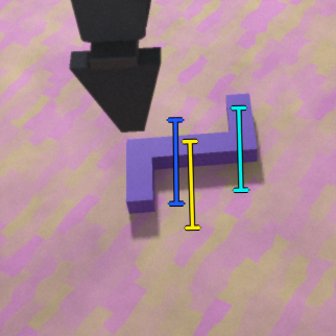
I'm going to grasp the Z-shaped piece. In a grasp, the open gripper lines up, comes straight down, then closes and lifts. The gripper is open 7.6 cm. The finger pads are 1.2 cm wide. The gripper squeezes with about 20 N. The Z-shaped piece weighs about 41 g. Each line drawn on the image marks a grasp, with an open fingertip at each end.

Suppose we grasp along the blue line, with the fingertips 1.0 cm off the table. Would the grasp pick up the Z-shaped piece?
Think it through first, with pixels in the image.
Open fingertips: (175, 119) and (176, 203)
Way in: clear.
The fingers overlap it by 0.5 cm from their tips.
Width at the pads: 1.8 cm
Once gripped, the pads press on it head-on.
Weight: about 41 g
Center of mass: (192, 150), 1.2 cm horizontally from the middle of where it's gripped
The pads can hold that.
Answer: Yes.
